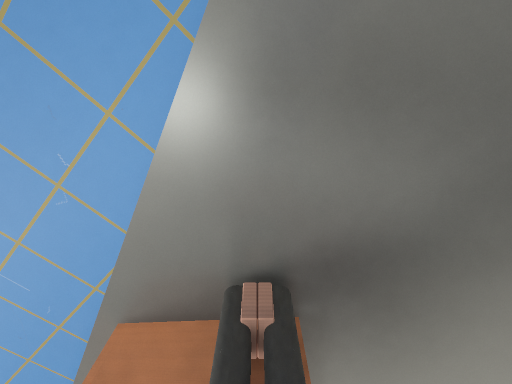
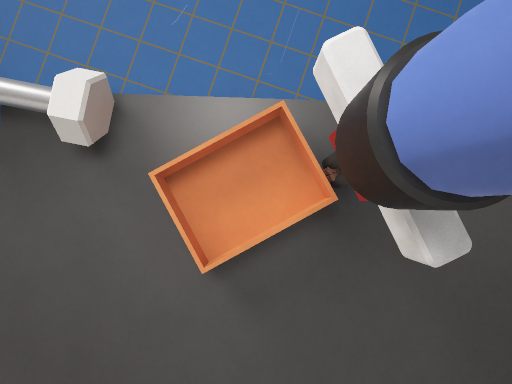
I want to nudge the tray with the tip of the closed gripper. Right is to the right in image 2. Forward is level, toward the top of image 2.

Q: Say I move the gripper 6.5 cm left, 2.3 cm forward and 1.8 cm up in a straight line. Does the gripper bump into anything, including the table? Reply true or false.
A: true
